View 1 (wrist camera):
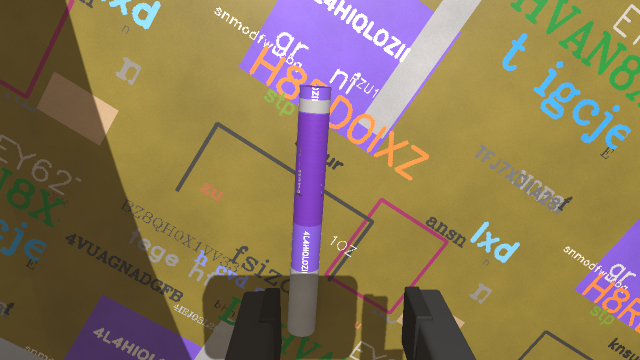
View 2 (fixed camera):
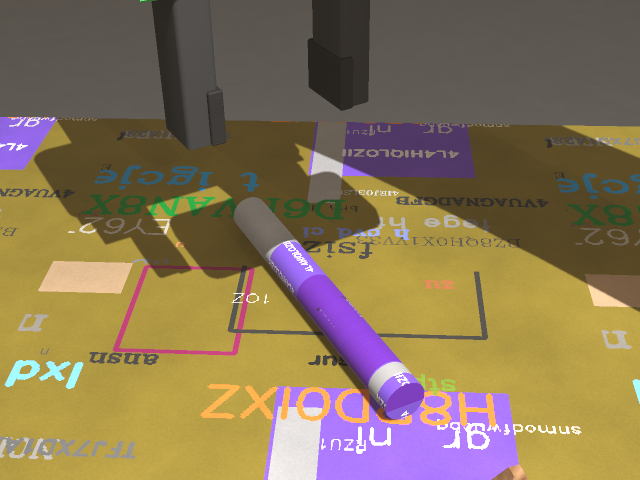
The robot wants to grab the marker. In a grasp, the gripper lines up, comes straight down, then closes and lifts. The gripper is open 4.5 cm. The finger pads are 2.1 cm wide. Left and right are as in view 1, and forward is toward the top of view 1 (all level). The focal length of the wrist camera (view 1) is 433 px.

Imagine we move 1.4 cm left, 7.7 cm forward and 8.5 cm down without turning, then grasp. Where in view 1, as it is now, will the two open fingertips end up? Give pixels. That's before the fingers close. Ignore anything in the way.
(261, 87) and (349, 87)

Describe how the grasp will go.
It's held firmly, and lifts cleanly.
